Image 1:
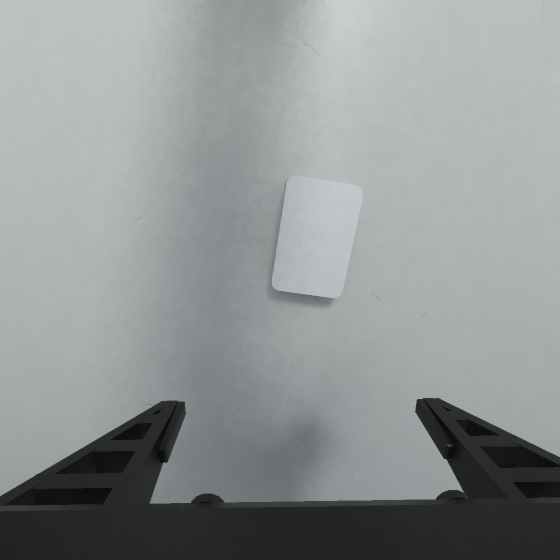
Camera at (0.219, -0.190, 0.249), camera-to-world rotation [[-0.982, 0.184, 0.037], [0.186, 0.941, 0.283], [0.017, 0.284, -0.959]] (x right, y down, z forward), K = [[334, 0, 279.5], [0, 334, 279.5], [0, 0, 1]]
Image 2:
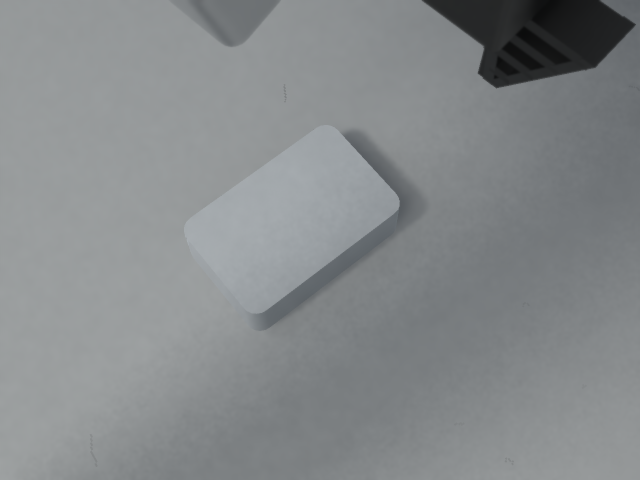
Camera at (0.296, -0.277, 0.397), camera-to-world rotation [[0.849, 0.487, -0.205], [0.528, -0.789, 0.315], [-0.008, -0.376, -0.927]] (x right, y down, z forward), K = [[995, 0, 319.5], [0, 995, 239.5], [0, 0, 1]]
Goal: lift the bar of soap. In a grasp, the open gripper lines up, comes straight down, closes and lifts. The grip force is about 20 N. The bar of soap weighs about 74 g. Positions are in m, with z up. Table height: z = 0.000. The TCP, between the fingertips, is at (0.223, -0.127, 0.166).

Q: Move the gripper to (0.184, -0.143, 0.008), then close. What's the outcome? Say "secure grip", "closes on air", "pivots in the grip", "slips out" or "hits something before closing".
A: hits something before closing

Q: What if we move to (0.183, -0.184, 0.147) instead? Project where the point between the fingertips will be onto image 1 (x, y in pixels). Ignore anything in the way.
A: (397, 180)

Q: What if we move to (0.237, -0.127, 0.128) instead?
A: (258, 351)

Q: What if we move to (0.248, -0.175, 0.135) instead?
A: (197, 244)

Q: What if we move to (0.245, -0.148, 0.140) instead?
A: (221, 319)

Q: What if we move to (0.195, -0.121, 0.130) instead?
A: (365, 348)

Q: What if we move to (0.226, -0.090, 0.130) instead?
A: (302, 426)

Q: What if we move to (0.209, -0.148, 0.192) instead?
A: (360, 392)

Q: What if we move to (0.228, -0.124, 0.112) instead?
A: (280, 336)
